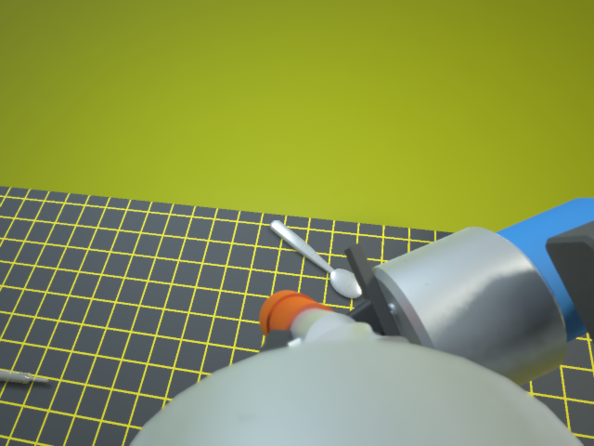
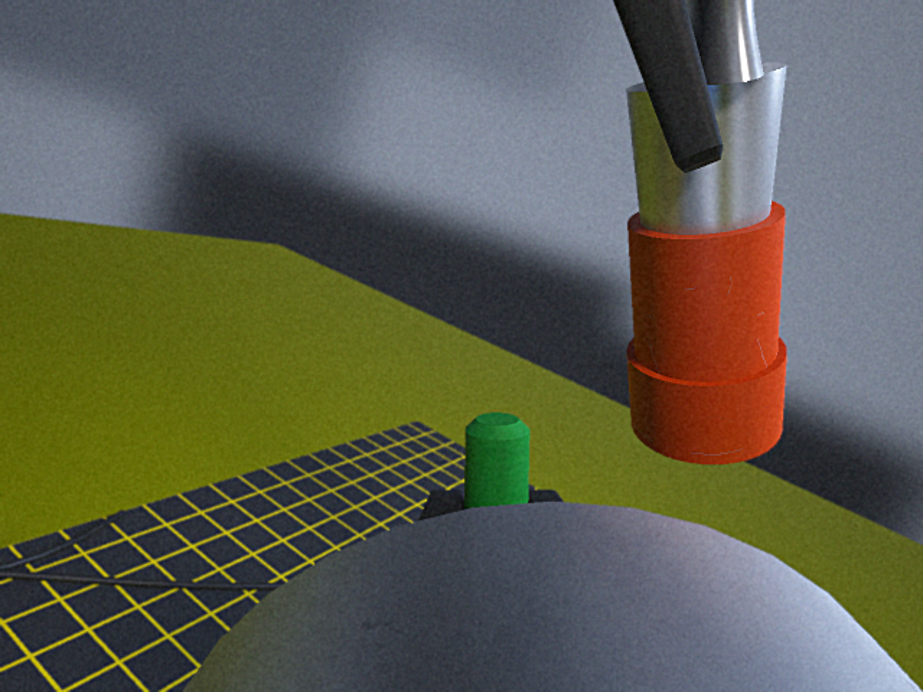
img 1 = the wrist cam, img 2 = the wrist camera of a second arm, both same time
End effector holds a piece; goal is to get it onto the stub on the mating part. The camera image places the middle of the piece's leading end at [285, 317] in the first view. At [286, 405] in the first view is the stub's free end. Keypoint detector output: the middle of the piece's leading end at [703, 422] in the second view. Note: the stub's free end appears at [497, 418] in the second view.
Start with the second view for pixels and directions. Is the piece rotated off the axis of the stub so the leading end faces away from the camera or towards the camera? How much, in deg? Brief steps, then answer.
If it were straight, the piece would be seen about 73° from end-on
It's seen about 56° from end-on
Its back end leans 73 - 56 = 17° towards the camera, so its leading end points away from the camera
Answer: away, 17°
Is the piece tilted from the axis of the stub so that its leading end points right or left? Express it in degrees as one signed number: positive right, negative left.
+6
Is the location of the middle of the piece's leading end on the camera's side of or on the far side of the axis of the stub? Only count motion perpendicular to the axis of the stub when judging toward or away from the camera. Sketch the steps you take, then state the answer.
The second view: leading end at [703, 422], stub at [497, 418]
The first view: leading end at [285, 317], stub at [286, 405]
Let g be the gap along the axis, d the offset away from the second view's camera, and s the offset to the right in the second view
s ≈ 34.1 mm
In the second view it looks 0.1 mm out along the axis: 0.95 g + 0.3 d - 0.05 s = 0.1
In the first view it looks -4.1 mm across the axis (right is positive): -0.96 d - 0.27 s = -4.1
Solving: g = 3.6 mm, d = -5.3 mm
Answer: camera's side
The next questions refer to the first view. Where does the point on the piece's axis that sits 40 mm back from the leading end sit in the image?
[320, 338]
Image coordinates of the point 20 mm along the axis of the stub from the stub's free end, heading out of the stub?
[284, 423]
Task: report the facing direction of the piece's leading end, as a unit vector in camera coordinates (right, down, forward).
[-0.28, 0.07, 0.96]
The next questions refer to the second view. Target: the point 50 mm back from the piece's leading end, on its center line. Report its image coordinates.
[702, 89]
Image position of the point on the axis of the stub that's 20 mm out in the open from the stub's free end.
[498, 309]
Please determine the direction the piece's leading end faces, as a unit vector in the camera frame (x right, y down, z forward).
[0.18, 0.89, 0.43]
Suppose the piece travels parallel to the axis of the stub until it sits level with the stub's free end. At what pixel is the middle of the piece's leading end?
[701, 443]
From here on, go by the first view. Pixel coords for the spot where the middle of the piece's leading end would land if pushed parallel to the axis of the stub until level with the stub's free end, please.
[286, 317]
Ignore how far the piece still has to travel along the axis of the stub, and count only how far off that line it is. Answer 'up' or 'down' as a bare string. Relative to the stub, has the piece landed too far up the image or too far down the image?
up
